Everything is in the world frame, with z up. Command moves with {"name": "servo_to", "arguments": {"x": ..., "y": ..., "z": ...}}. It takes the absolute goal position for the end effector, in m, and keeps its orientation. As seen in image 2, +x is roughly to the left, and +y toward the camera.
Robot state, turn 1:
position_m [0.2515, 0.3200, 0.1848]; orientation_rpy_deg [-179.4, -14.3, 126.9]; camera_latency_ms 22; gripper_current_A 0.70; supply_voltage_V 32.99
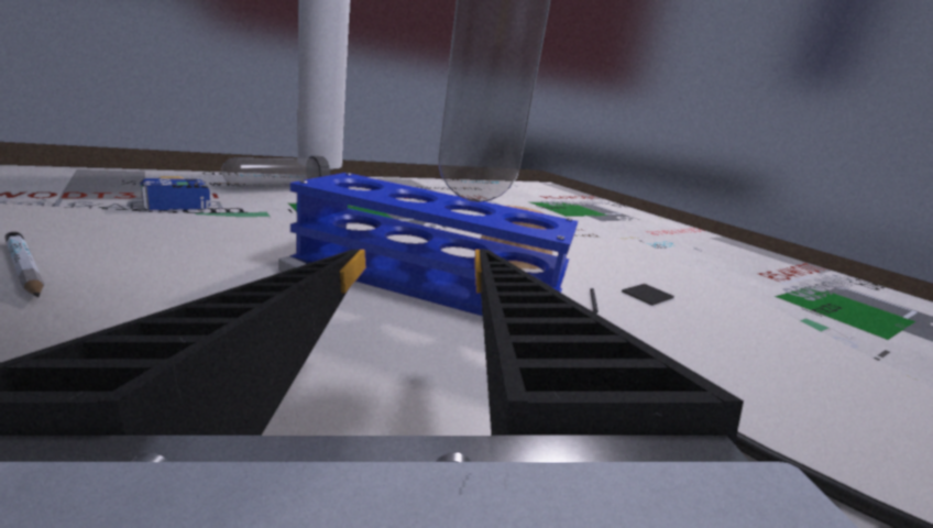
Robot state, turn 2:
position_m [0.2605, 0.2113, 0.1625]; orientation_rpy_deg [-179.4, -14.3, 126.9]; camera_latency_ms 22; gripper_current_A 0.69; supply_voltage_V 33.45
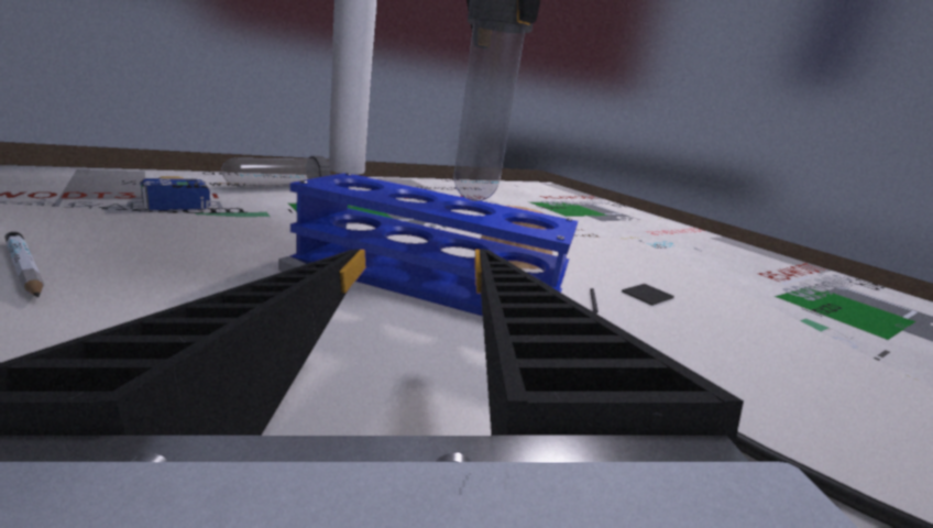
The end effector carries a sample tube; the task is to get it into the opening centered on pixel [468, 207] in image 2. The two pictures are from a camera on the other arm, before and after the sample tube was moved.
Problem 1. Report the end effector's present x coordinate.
0.2605 m
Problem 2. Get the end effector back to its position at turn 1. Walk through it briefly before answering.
Now at [0.2605, 0.2113, 0.1625]
Move by [-0.0090, 0.1087, 0.0223]
x: 0.2605 - 0.0090 = 0.2515
y: 0.2113 + 0.1087 = 0.3200
z: 0.1625 + 0.0223 = 0.1848
Final answer: {"name": "servo_to", "arguments": {"x": 0.2515, "y": 0.3200, "z": 0.1848}}
